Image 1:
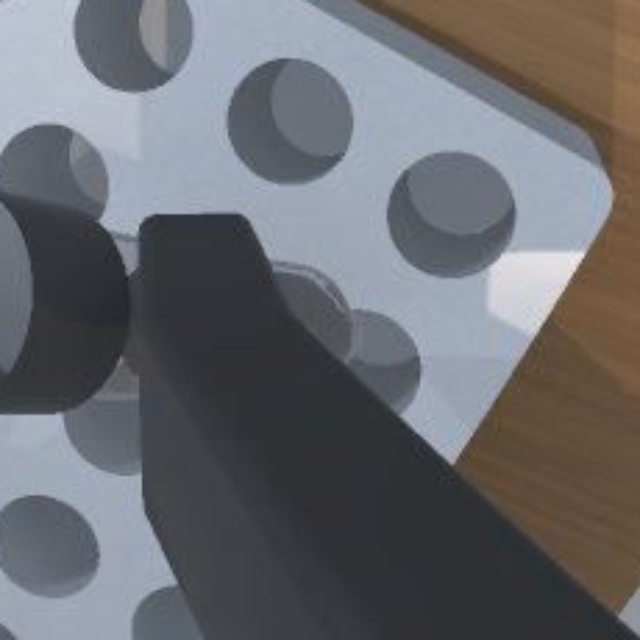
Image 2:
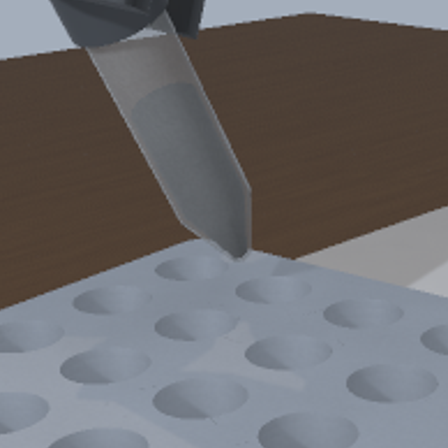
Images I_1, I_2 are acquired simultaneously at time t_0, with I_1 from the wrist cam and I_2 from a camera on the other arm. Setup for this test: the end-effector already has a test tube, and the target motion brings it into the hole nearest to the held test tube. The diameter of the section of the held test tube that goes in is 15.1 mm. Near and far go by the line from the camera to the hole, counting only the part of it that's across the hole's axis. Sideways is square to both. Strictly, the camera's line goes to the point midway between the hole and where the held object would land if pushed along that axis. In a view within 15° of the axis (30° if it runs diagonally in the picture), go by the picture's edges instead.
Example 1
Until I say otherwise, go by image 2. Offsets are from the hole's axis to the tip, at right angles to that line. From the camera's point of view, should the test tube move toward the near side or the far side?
Toward the near side.
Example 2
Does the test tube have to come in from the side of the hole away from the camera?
Yes
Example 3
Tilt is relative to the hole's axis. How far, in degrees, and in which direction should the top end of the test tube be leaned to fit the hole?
19° to the right
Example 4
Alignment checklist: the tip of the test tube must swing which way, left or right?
left
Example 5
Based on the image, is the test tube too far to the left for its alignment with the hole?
Yes
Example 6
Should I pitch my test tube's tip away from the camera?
No.
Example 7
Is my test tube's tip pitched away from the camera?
Yes.
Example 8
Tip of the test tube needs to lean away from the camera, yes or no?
No
